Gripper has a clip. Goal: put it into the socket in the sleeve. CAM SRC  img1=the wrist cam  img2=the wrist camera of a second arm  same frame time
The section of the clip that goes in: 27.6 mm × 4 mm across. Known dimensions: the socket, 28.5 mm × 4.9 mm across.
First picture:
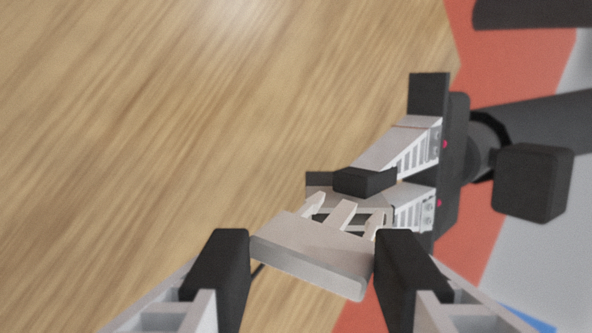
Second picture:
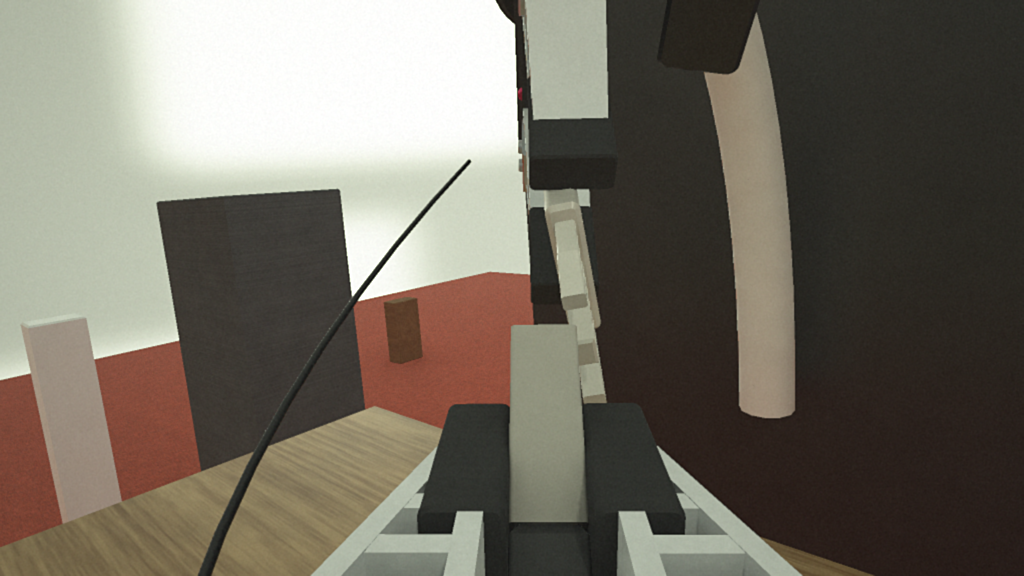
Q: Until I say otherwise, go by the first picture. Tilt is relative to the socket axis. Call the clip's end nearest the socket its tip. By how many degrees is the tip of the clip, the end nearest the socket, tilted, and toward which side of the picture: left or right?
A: 20.3° to the right
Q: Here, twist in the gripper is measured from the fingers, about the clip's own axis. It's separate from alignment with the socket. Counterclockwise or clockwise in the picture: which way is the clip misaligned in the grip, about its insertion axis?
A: clockwise
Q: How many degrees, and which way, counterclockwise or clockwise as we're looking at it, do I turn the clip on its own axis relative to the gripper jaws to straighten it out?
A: 11.1 degrees counterclockwise
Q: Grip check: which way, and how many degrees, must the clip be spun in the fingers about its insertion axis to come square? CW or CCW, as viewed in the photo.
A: CCW 11.1°
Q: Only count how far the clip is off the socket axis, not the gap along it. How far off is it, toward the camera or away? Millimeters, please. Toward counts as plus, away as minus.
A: +7.2 mm
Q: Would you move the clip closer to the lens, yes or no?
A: No
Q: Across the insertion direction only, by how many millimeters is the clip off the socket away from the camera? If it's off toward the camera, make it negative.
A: -7.2 mm
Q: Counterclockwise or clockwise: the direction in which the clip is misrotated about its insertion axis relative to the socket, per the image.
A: clockwise
